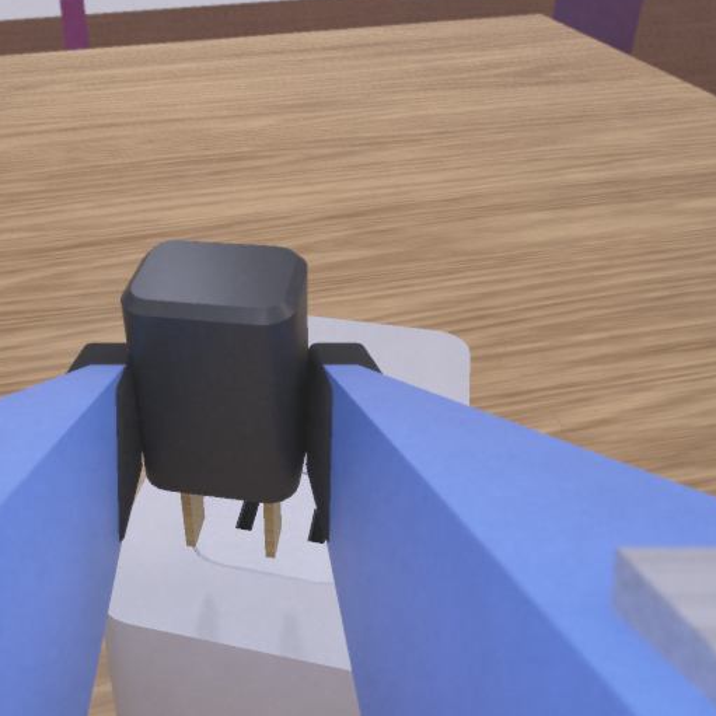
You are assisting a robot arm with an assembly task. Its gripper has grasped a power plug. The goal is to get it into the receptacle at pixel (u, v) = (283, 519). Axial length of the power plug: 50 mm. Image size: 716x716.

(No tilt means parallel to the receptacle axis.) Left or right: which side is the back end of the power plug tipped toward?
Left

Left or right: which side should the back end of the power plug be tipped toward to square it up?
Right

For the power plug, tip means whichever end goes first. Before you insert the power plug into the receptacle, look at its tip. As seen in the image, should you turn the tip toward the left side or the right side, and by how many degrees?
The left side, 2 degrees

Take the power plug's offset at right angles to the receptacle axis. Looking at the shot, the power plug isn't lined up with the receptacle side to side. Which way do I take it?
Right

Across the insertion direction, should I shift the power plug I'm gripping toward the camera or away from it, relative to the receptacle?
I should shift it away from the camera.

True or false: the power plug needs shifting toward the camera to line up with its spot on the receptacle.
False

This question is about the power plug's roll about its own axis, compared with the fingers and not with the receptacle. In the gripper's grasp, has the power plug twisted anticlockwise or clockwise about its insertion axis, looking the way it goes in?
Clockwise
